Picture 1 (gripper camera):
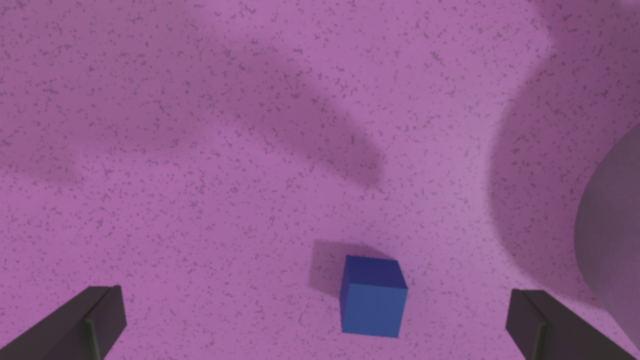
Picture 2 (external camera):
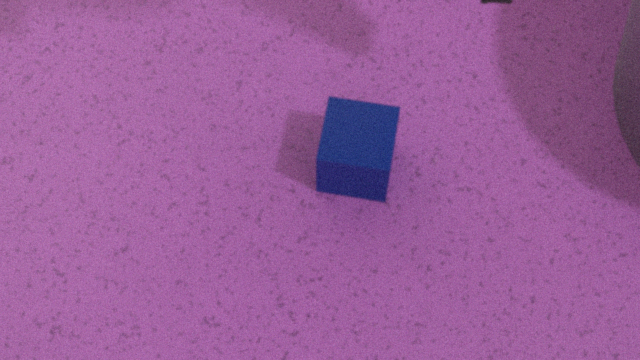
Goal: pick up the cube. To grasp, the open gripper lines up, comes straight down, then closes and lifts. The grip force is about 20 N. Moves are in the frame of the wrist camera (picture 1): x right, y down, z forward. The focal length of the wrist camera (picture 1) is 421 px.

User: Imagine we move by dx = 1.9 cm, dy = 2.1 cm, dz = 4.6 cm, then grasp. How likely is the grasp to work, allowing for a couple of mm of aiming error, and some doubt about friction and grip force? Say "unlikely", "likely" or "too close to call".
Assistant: too close to call

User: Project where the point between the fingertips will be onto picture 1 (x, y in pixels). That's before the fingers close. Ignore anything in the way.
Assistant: [367, 325]

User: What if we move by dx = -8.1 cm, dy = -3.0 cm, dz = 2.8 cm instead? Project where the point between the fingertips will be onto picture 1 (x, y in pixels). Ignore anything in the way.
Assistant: [77, 193]

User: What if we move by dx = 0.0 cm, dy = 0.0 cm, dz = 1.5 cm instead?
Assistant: [318, 291]

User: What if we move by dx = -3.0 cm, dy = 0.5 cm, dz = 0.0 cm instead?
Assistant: [206, 324]
